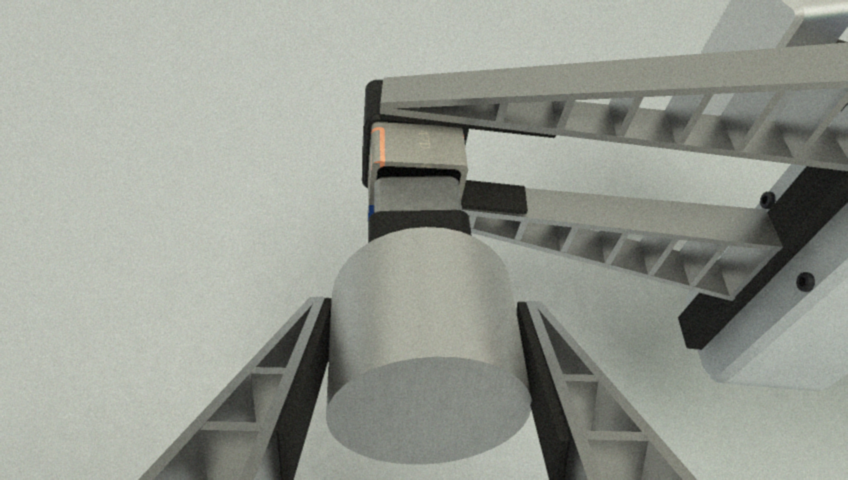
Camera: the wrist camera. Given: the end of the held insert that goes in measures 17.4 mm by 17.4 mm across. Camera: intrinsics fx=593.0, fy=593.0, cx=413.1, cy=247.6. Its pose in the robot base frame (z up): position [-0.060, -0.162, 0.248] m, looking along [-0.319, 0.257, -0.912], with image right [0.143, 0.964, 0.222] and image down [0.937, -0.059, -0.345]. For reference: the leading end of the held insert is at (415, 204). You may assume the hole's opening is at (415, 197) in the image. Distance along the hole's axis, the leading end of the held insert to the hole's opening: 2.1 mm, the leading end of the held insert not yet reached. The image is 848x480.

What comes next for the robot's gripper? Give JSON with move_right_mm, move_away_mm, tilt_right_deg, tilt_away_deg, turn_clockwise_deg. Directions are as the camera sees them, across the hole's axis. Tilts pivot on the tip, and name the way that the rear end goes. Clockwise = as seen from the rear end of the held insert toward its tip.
{"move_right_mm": 0.2, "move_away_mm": 0.0, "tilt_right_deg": 0, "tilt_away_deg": 0, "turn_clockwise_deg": 5}
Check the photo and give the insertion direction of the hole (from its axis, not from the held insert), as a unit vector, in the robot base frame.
[-0.94, 0.16, -0.31]
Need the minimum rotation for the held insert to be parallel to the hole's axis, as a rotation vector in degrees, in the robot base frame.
[0, 0, 0]
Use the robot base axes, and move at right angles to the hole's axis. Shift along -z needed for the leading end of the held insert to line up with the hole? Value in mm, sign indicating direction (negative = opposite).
0
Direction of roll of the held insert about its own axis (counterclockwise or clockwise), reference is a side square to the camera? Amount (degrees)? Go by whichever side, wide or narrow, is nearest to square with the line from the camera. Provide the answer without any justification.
Clockwise, 4°
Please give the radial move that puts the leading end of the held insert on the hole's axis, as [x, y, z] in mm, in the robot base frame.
[0.0, 0.2, 0.0]
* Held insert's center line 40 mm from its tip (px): (425, 372)
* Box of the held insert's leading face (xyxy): [376, 176, 456, 229]
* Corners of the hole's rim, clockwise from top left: (377, 165), (462, 169), (449, 225), (373, 222)
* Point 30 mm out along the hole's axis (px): (423, 313)
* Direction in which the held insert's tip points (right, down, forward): [-0.04, -0.78, 0.62]
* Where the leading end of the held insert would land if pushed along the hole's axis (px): (414, 197)
